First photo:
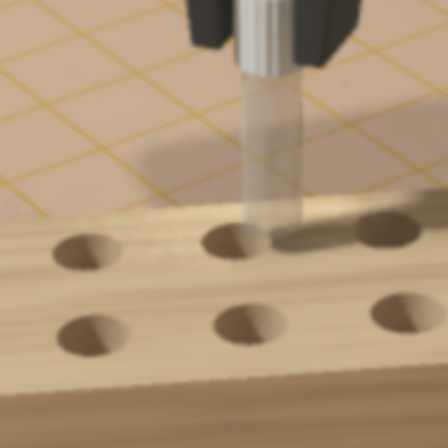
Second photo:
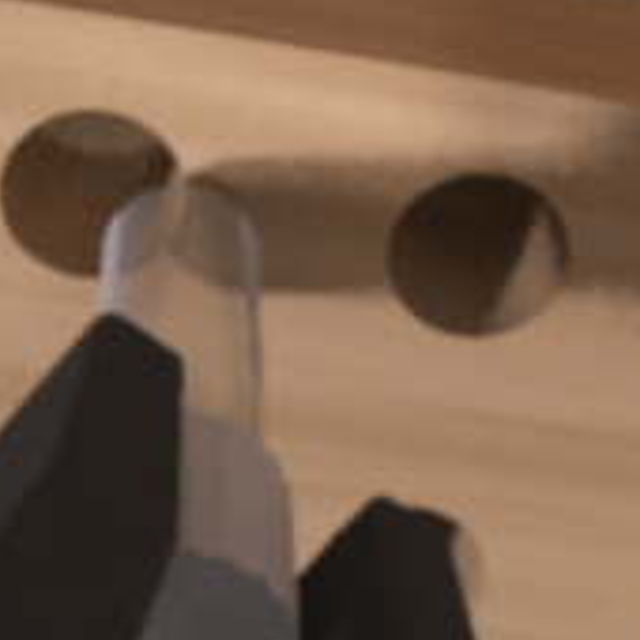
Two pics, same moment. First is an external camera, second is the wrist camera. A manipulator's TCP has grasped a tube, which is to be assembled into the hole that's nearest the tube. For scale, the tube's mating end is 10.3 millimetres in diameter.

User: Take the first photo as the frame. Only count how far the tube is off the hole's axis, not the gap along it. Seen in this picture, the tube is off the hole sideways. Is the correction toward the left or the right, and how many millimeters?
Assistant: Toward the left, 6.4 mm
